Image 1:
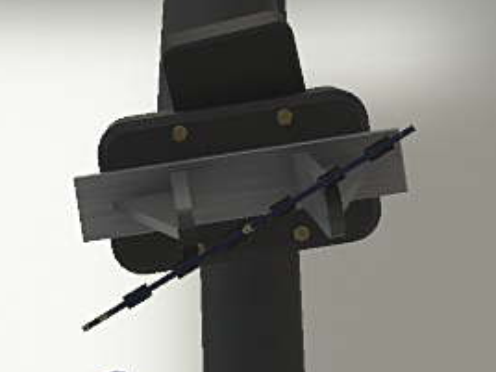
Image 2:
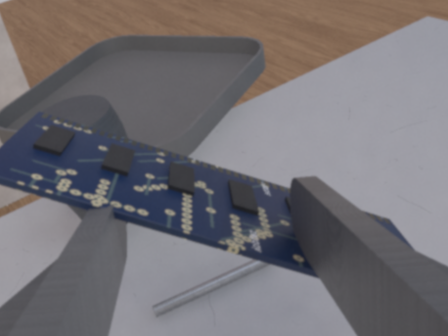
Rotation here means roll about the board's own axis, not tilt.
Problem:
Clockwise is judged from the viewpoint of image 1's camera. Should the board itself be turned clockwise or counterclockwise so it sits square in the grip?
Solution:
clockwise

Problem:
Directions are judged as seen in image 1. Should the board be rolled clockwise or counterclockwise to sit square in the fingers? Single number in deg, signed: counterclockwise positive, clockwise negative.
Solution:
-22.4
